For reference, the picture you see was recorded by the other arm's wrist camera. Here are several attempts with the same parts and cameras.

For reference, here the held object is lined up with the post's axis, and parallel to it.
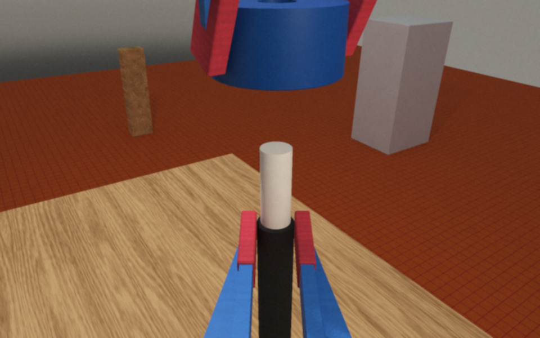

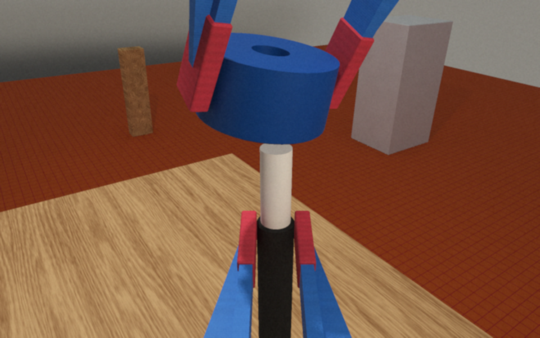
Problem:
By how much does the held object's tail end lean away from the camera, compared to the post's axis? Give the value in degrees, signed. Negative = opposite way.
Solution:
-2

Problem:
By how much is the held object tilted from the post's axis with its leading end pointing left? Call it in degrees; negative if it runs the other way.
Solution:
9
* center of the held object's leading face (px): (260, 115)
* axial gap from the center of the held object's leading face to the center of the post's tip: 0.012 m

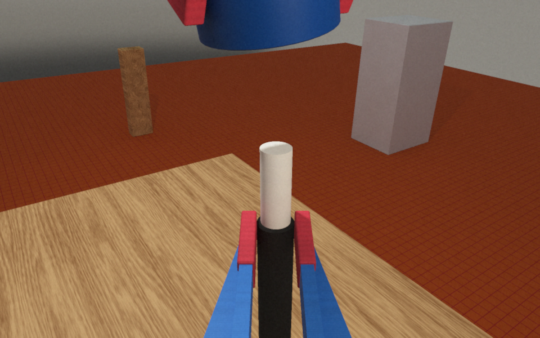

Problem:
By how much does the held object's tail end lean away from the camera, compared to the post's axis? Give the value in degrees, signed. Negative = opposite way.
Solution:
-6

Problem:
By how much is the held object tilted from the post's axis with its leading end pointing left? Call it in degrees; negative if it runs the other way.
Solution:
-7
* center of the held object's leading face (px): (269, 28)
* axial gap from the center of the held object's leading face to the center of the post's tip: 0.038 m

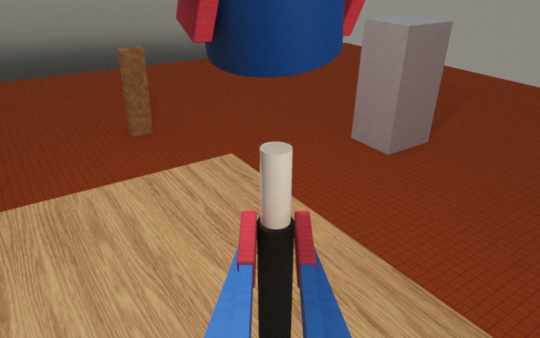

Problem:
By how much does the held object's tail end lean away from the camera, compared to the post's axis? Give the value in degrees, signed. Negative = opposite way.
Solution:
-12

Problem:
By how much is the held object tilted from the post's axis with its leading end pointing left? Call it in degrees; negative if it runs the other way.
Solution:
-4
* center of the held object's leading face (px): (274, 47)
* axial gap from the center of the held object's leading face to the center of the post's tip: 0.032 m

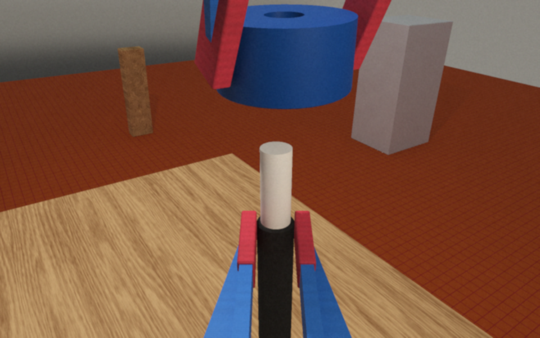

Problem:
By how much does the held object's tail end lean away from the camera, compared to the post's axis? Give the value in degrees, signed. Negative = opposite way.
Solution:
-3

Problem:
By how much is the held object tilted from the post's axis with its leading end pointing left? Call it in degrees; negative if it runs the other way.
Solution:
0
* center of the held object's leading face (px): (283, 85)
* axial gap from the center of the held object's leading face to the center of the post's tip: 0.022 m

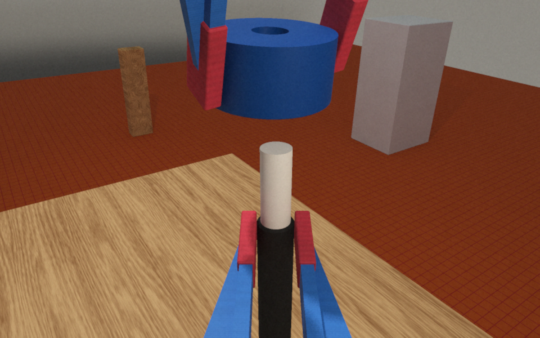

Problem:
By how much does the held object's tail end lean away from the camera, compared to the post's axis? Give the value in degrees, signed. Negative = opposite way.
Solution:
-3

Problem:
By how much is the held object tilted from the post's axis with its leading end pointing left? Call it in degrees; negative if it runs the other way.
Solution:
2
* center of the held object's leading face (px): (267, 95)
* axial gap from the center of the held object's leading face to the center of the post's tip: 0.016 m

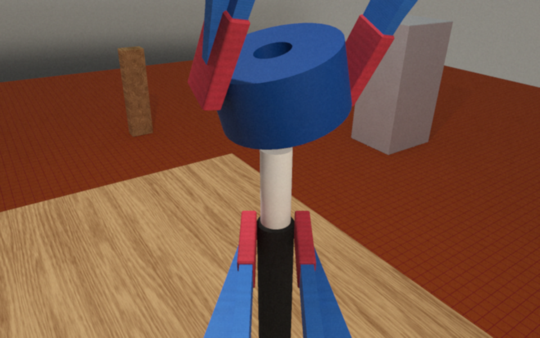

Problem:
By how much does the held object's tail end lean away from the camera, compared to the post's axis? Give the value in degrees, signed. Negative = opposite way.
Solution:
-10

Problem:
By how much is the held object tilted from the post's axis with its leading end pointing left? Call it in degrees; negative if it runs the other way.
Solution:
-12
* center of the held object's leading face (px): (286, 112)
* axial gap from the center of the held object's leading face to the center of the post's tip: 0.013 m

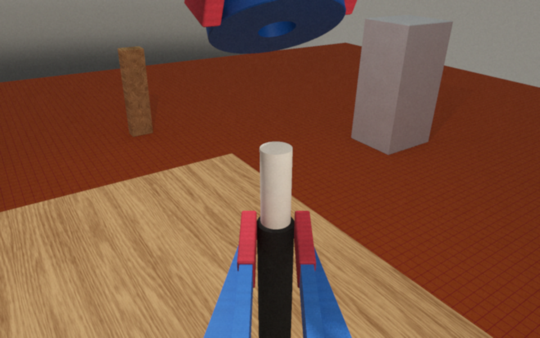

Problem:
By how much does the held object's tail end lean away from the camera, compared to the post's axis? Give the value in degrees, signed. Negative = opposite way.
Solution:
28

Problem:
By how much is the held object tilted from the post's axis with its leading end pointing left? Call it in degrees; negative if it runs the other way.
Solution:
-11
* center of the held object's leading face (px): (277, 29)
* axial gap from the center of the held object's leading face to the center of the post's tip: 0.037 m
